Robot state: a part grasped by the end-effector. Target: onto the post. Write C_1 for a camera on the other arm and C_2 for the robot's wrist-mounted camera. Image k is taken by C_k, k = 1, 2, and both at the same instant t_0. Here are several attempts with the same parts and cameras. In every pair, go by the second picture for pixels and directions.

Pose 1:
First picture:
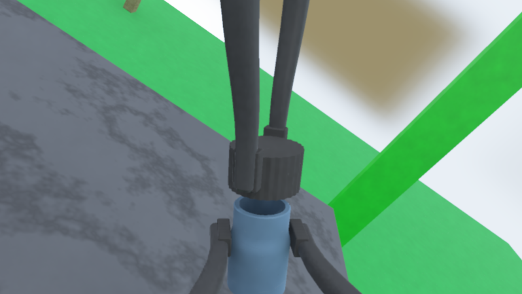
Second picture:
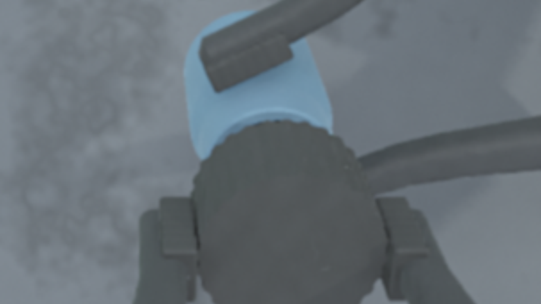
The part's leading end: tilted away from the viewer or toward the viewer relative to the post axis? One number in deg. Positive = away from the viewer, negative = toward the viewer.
0

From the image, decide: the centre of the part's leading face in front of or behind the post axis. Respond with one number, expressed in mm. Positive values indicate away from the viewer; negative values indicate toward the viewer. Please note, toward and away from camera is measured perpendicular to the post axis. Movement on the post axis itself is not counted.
0
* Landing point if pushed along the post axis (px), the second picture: [271, 169]

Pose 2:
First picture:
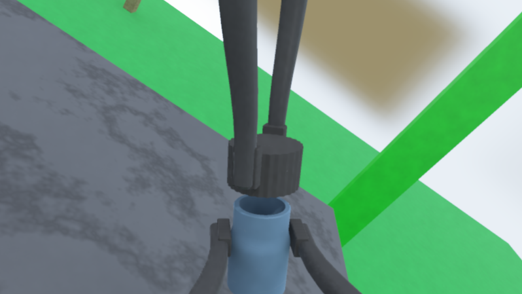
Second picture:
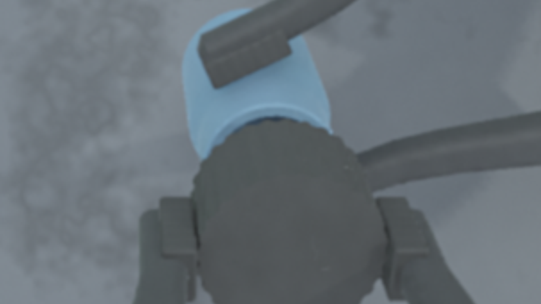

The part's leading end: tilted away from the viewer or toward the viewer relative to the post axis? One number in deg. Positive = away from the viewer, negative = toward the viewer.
0

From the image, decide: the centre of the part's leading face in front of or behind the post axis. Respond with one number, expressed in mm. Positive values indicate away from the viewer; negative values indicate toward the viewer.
0
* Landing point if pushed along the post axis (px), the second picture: [270, 167]

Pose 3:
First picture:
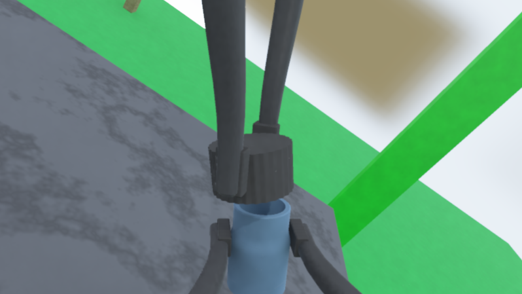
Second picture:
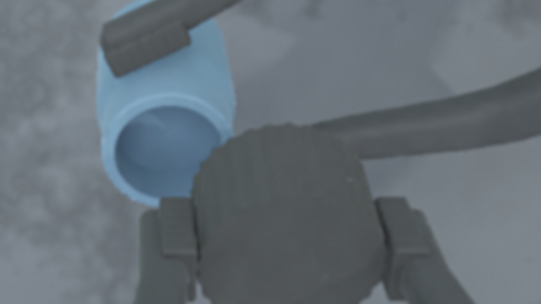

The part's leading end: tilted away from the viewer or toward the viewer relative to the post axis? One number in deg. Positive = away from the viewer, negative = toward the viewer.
-7
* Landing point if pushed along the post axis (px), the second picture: [267, 148]

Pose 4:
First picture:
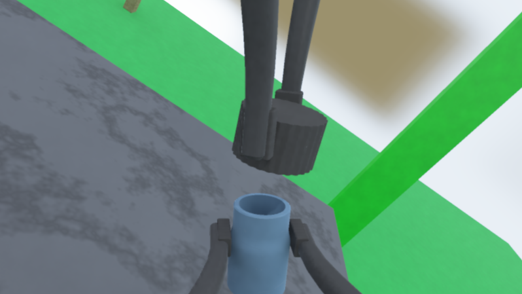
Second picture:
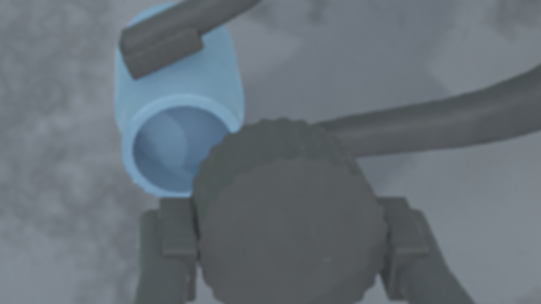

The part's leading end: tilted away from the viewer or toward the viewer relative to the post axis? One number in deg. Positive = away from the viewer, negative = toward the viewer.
9

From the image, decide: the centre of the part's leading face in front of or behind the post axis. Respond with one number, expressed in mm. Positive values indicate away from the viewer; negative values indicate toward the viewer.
-4
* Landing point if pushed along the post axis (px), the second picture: [259, 120]

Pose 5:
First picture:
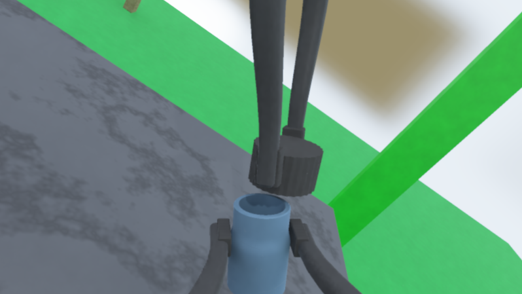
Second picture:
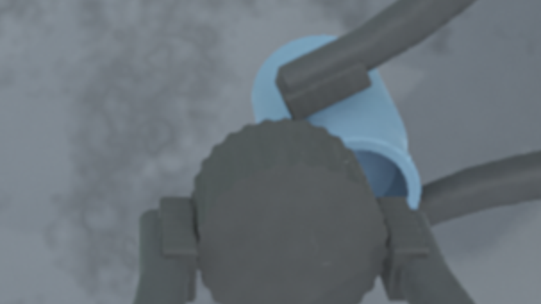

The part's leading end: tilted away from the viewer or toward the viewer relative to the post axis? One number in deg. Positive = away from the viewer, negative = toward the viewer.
5

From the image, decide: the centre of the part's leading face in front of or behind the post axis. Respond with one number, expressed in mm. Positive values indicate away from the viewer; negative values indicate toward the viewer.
-9
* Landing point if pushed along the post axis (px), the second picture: [274, 180]

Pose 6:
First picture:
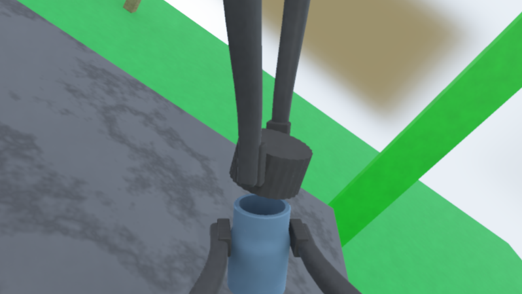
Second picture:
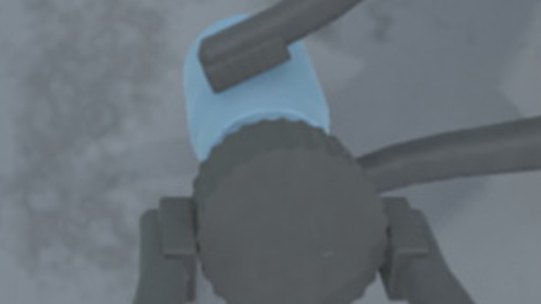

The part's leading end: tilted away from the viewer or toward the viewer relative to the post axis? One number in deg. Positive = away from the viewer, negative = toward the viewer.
12

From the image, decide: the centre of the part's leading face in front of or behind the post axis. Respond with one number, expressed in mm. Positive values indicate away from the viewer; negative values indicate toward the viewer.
0
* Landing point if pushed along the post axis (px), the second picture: [269, 169]
